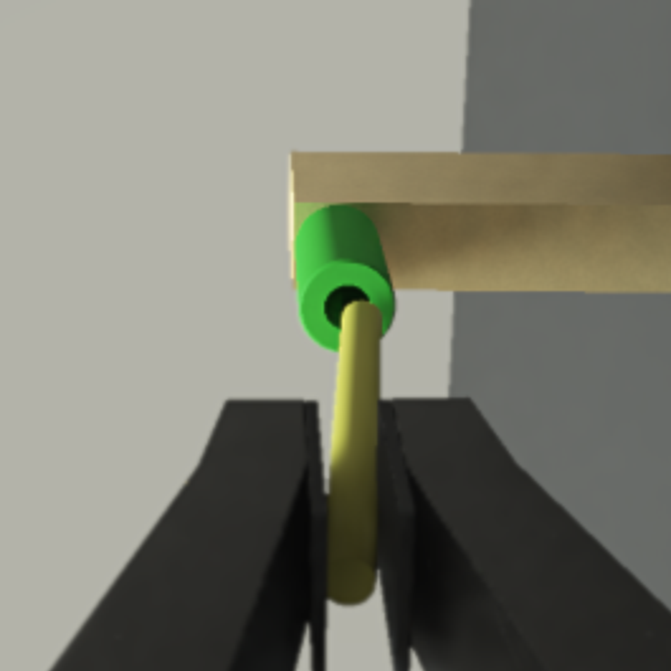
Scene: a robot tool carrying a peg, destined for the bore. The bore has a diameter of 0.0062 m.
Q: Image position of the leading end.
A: (362, 319)
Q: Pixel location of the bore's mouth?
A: (347, 307)
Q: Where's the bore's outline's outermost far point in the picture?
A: (351, 329)
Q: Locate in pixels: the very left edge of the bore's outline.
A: (324, 311)
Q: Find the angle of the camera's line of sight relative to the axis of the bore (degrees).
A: 17 degrees
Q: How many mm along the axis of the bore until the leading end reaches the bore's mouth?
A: 2 mm
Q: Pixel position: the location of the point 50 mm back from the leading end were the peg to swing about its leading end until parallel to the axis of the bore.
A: (391, 470)
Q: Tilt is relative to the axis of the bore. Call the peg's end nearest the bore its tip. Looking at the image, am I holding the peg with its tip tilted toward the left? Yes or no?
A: No
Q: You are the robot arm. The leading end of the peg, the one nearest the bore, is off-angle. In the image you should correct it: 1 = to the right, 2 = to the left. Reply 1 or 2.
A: 2
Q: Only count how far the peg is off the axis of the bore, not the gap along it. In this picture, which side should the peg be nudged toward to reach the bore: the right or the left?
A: It should be nudged toward the left.
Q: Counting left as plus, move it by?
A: 2 mm
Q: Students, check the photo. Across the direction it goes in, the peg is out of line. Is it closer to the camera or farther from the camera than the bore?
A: Farther
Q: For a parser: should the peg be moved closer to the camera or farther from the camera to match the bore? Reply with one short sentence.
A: It should be moved closer to the camera.
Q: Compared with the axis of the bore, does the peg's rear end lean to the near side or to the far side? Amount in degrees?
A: Far side, 3 degrees
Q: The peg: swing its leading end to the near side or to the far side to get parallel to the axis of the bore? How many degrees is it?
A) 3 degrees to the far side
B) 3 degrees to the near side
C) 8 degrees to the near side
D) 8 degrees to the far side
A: A
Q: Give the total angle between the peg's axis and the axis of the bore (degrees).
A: 6 degrees
